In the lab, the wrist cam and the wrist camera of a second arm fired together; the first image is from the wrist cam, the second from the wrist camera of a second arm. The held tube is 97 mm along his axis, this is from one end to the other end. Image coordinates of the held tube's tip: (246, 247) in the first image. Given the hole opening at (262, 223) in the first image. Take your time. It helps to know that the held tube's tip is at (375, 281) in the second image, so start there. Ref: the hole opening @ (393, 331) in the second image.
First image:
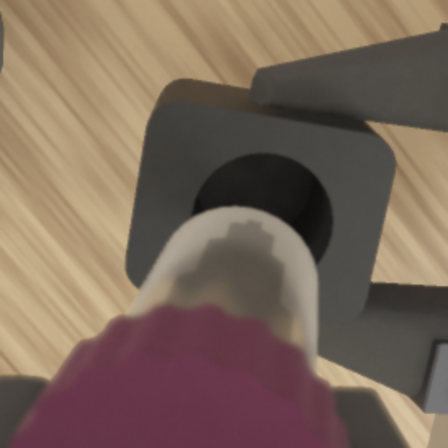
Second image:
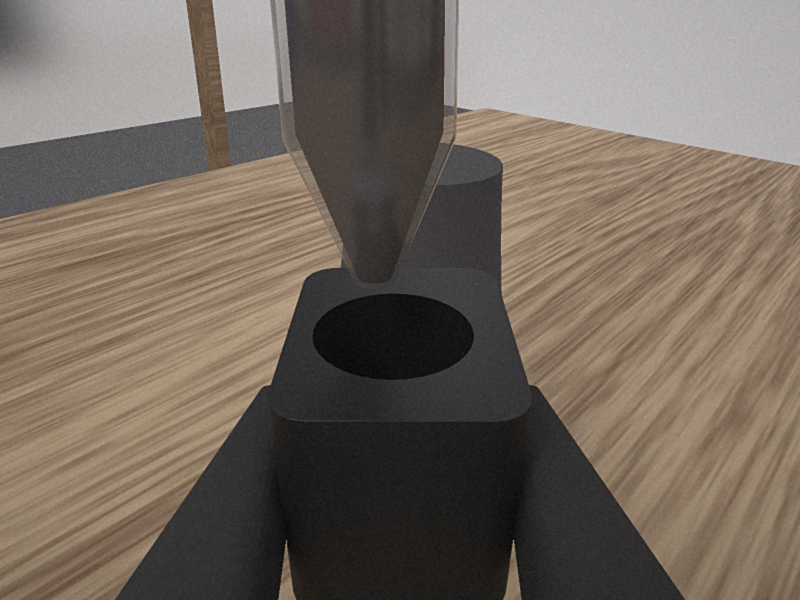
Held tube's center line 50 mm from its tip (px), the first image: (220, 341)
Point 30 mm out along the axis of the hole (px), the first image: (270, 266)
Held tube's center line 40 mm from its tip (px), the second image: (366, 28)
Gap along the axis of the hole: 0.8 cm
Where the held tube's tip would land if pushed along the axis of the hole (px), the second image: (376, 323)
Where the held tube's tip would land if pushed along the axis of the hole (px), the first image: (245, 235)

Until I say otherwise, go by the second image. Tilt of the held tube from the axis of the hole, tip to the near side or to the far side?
Near side

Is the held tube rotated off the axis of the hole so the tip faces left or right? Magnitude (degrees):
Right, 1 deg

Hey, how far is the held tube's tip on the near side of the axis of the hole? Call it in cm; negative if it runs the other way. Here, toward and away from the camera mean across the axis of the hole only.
-0.3

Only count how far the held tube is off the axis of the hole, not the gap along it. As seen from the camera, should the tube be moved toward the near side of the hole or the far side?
near
